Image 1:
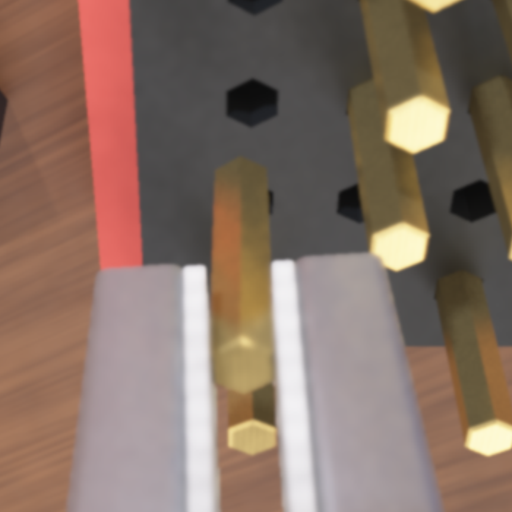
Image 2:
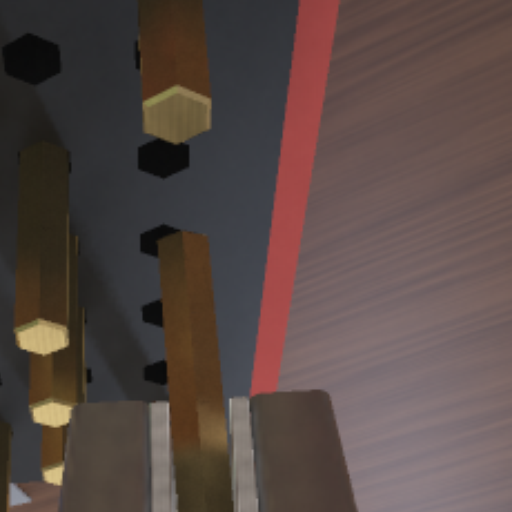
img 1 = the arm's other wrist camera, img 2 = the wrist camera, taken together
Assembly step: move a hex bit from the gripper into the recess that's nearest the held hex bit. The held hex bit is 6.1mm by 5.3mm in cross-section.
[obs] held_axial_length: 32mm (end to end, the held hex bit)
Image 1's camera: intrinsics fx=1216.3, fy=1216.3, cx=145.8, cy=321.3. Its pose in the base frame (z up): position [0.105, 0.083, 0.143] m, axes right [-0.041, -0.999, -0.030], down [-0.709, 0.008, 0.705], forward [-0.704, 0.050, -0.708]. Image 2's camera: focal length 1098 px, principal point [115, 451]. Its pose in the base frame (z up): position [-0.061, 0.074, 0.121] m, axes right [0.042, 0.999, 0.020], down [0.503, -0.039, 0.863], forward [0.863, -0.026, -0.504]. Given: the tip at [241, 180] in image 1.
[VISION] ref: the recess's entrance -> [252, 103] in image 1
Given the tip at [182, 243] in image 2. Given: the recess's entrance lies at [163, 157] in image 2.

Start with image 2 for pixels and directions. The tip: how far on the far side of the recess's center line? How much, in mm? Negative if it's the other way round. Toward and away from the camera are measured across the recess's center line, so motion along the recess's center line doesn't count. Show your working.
Image 2: tip at [182, 243], recess at [163, 157]
Image 1: tip at [241, 180], recess at [252, 103]
Let g be the gap along the axis, d the offset away from image 2's camera, and s the offset to the right in image 2
s ≈ 1.5 mm
In image 2 it looks 8.8 mm out along the axis: 0.71 g + 0.71 d - 0.01 s = 8.8
In image 1 it looks 7.7 mm out along the axis: 0.57 g - 0.82 d - 0.02 s = 7.7
Solving: g = 12.9 mm, d = -0.5 mm
=> -0.5
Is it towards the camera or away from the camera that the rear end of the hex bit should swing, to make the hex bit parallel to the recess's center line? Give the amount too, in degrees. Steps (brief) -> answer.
If it were straight, the hex bit would be seen about 49° from end-on
It's seen about 59° from end-on
Its rear end leans 59 - 49 = 10° away from the camera, so its tip points towards the camera
=> 10° towards
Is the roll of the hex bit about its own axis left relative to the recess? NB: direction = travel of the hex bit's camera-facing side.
yes
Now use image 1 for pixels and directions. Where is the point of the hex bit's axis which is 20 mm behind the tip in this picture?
[242, 289]
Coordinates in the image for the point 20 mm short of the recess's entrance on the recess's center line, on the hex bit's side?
[258, 221]
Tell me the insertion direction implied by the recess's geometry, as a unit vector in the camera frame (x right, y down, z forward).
[0.03, -0.71, 0.71]
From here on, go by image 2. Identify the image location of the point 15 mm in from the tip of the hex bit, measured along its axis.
[193, 373]
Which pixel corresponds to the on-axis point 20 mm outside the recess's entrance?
[171, 300]
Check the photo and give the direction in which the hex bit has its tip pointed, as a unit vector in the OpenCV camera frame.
[-0.05, -0.93, 0.36]
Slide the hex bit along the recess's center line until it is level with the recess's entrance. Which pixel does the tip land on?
[176, 153]
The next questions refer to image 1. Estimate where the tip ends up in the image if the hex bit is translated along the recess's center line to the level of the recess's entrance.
[238, 107]
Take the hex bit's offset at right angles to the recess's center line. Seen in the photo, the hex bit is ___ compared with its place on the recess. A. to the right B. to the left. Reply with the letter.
B
